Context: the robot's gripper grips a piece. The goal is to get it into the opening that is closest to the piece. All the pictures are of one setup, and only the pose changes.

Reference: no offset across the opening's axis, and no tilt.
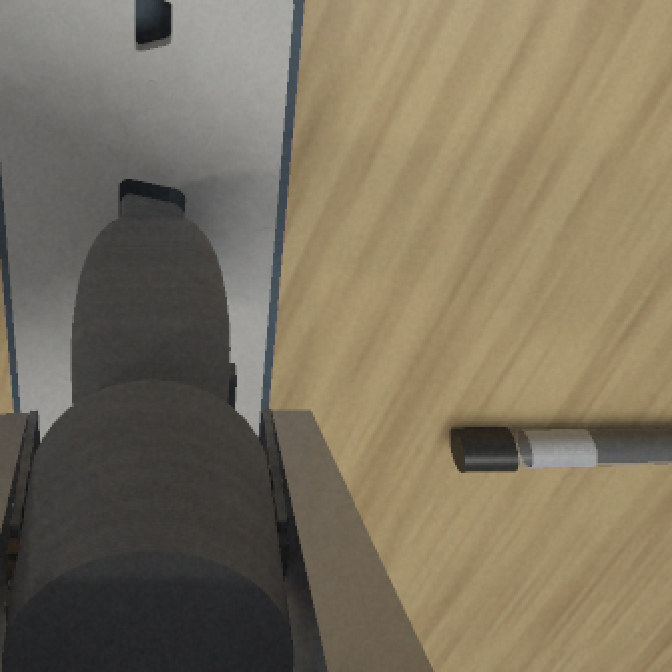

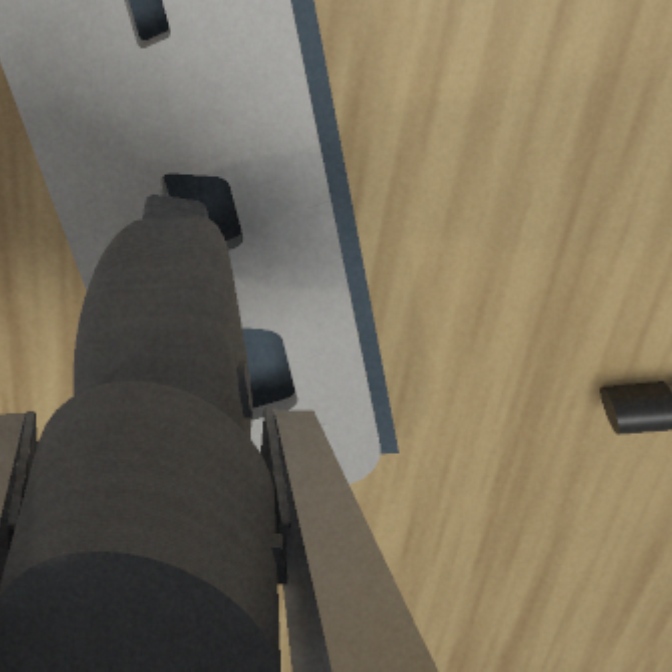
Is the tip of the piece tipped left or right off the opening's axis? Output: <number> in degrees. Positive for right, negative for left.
1
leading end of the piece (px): x=182, y=234
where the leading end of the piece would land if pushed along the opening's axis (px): x=183, y=224

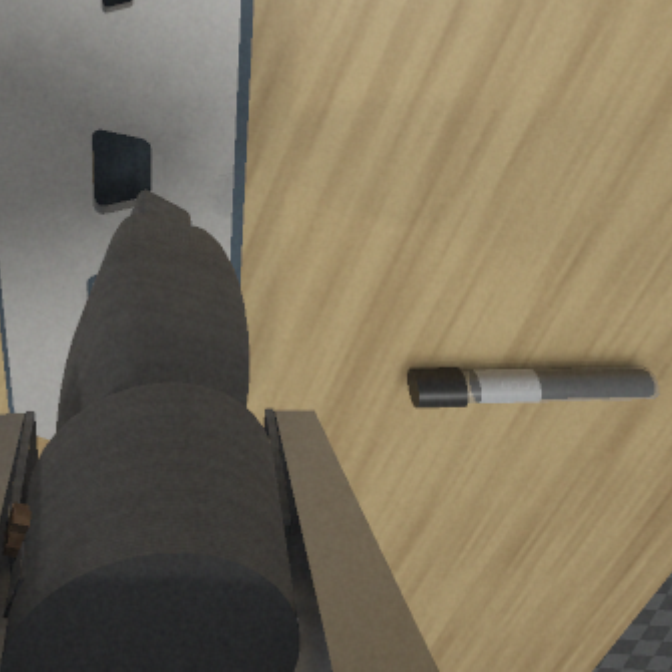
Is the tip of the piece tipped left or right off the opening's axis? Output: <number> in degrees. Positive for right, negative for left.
0
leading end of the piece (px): x=151, y=235
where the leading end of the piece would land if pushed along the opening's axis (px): x=152, y=171

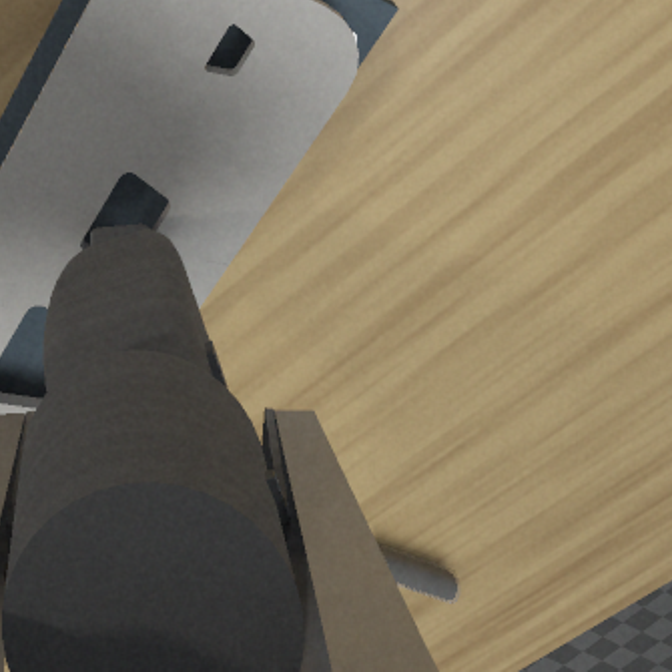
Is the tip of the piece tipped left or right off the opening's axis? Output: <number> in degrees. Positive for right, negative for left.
-4
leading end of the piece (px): x=132, y=264
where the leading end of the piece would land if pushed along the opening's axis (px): x=134, y=226

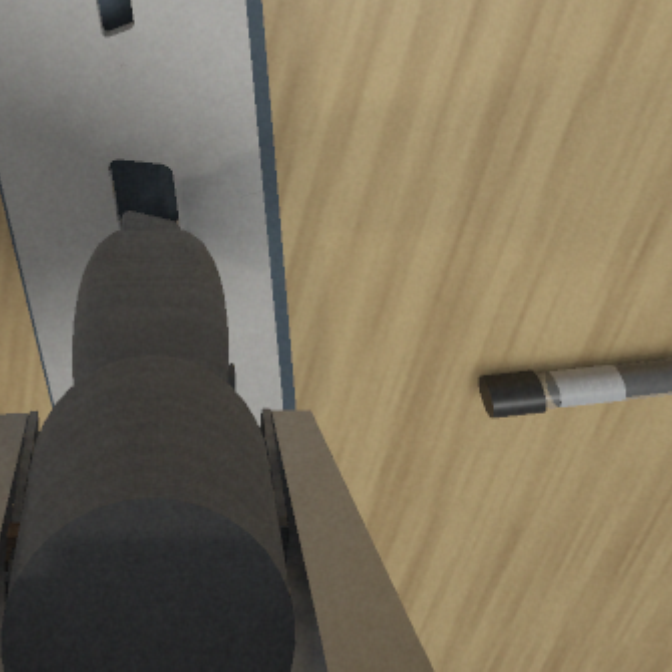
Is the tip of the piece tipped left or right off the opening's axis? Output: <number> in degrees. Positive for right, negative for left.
0
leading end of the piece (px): x=151, y=255
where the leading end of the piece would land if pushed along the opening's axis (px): x=151, y=217

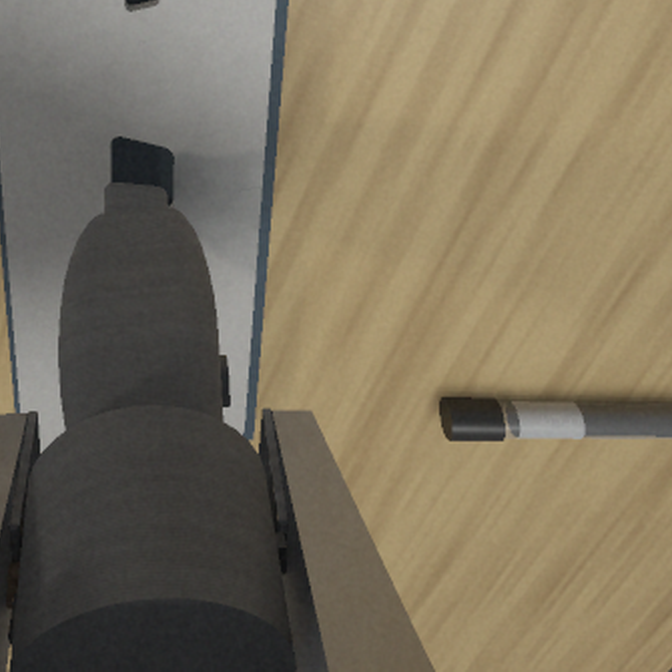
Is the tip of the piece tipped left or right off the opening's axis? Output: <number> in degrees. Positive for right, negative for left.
-5
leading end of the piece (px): x=139, y=218
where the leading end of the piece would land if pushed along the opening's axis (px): x=141, y=183

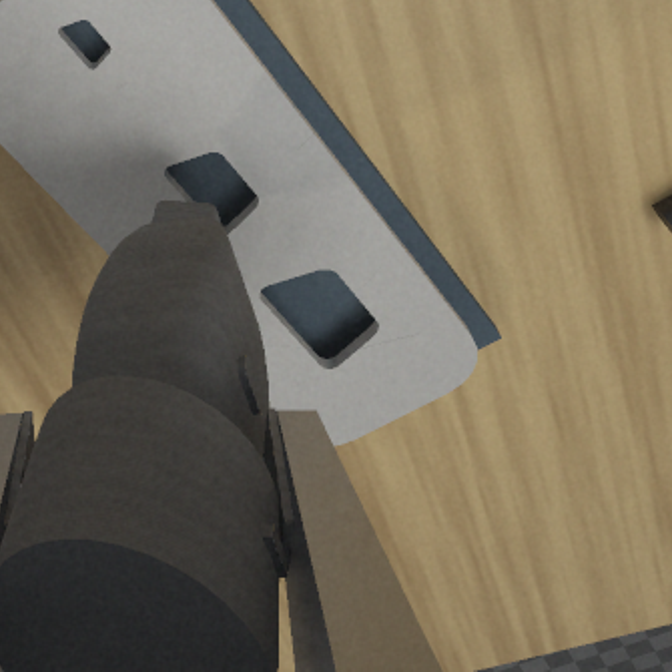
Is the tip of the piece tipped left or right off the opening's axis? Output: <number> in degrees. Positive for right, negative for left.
10
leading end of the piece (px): x=198, y=238
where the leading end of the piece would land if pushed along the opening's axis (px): x=194, y=188

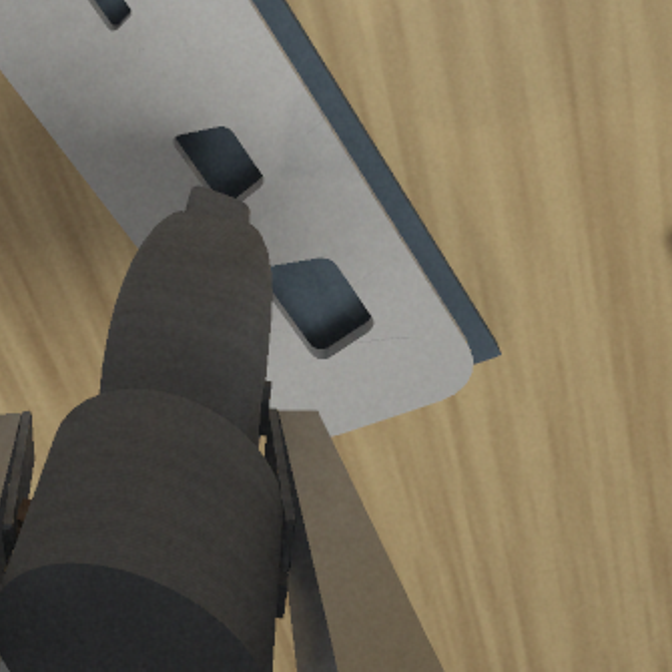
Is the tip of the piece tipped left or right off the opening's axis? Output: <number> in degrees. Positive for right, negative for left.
7
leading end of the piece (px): x=219, y=228
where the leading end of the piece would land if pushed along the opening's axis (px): x=222, y=165
